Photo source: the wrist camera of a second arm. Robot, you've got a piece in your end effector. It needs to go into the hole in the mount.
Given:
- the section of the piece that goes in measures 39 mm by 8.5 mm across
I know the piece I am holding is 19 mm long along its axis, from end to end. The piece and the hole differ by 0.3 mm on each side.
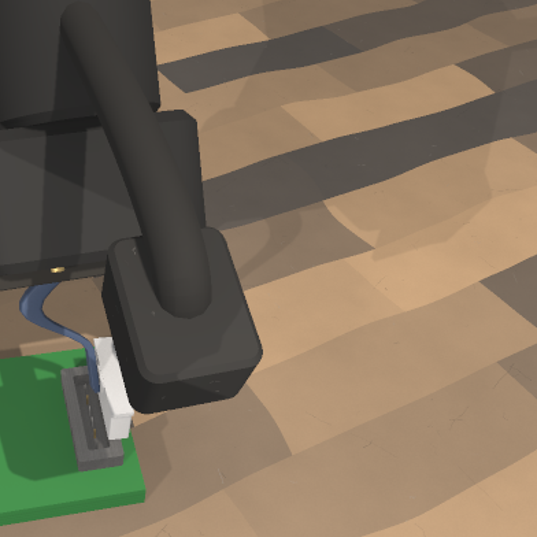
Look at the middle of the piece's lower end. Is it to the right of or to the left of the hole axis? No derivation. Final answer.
right
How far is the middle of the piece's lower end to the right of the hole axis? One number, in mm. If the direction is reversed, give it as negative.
+8.1
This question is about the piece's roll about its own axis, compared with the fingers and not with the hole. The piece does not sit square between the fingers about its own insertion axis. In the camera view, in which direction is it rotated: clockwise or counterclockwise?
Clockwise
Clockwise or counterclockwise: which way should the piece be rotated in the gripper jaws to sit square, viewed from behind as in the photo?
Counterclockwise
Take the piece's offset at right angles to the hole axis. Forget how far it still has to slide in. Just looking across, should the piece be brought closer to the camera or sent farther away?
closer
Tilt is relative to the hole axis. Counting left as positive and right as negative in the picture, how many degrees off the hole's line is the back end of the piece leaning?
-3°
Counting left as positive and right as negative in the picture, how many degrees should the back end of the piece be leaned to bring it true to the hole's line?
3°
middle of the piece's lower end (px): (110, 401)
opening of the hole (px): (90, 410)
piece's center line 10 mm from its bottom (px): (111, 387)
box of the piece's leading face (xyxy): [92, 366, 128, 440]
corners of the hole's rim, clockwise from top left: (72, 376), (93, 373), (110, 447), (88, 450)
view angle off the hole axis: 37 degrees
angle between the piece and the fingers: 37 degrees
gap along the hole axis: 0.8 mm
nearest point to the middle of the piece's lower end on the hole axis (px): (90, 409)
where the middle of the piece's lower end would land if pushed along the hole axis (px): (110, 403)
